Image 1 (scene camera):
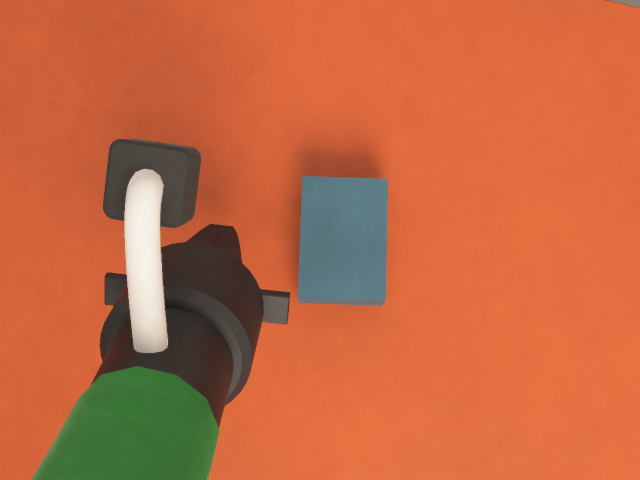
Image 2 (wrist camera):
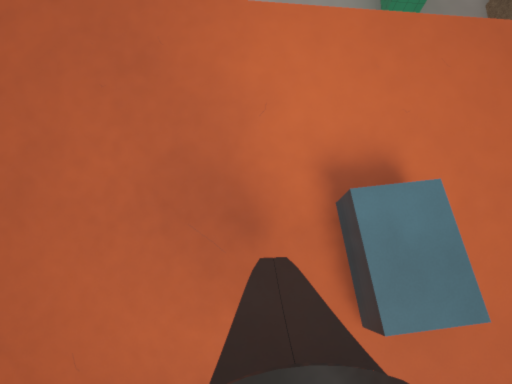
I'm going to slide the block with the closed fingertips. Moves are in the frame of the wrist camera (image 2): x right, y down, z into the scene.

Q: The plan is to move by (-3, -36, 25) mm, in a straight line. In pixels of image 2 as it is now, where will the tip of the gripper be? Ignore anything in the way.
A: (265, 198)

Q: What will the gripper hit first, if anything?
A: Nothing

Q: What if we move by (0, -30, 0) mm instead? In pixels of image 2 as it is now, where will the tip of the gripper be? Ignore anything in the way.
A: (273, 211)
